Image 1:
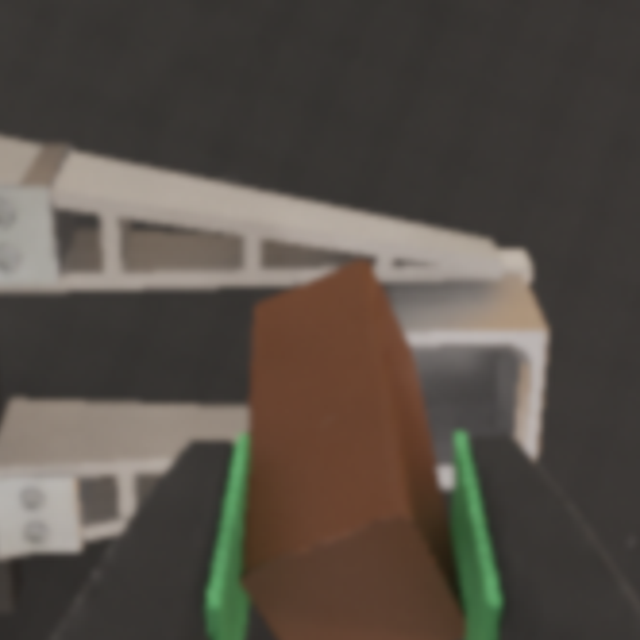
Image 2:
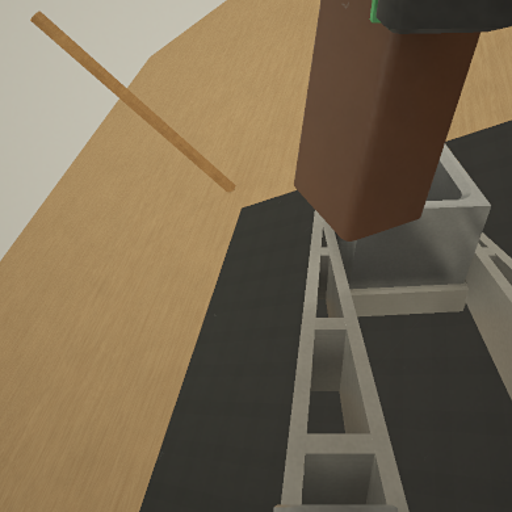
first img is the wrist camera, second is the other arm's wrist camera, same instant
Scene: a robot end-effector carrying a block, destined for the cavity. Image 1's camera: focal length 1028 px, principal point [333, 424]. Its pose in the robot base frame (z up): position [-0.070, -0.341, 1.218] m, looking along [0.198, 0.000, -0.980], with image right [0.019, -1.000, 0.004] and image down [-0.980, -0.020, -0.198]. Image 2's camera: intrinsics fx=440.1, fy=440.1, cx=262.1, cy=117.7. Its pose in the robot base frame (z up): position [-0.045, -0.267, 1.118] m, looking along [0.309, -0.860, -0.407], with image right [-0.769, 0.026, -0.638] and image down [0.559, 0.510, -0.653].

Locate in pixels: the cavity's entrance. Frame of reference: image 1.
[452, 414]

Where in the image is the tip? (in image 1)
[334, 332]

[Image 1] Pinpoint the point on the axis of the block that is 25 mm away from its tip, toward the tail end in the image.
[341, 414]

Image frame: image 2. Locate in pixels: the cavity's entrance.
[404, 166]

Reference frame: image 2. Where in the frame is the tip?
[355, 199]

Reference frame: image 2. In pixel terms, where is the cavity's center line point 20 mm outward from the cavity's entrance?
[418, 101]

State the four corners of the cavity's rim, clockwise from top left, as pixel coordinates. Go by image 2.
[350, 143], [430, 140], [468, 194], [373, 197]

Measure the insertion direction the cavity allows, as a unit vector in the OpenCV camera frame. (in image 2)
[-0.01, 0.86, 0.51]

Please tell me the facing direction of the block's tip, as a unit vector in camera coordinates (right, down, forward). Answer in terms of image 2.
[-0.09, 0.88, 0.46]

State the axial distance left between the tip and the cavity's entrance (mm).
7.4 mm

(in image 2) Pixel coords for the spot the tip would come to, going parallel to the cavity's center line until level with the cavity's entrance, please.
[351, 224]

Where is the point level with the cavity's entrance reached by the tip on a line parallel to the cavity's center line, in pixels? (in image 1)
[335, 315]

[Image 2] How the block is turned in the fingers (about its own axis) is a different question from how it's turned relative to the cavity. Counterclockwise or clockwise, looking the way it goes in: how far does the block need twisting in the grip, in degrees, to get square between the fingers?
clockwise, 23 degrees

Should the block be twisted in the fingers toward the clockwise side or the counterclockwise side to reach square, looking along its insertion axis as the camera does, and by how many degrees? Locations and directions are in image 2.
the clockwise side, 23 degrees

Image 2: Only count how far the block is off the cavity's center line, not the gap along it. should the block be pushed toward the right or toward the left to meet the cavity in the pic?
toward the right

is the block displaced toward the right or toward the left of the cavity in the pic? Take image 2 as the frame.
toward the left

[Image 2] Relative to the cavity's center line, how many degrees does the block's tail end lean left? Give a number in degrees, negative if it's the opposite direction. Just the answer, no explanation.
-3

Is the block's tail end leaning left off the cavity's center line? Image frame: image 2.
no

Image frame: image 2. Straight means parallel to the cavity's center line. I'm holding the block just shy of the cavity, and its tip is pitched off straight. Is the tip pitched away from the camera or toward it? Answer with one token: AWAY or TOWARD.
TOWARD

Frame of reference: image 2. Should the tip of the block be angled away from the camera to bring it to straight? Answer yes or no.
yes

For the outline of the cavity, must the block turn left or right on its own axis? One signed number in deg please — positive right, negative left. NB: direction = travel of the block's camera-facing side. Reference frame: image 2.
-24

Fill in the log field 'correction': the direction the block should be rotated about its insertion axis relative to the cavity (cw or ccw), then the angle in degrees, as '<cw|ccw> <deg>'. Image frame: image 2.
cw 24

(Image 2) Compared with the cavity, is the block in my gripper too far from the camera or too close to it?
It's too close to the camera.

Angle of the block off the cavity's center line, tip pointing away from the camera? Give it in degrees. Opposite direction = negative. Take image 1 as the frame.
-5

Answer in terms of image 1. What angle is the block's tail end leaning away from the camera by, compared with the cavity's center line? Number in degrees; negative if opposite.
5

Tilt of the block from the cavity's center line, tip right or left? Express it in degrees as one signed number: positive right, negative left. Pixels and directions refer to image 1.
-2

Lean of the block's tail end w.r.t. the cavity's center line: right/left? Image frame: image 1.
right
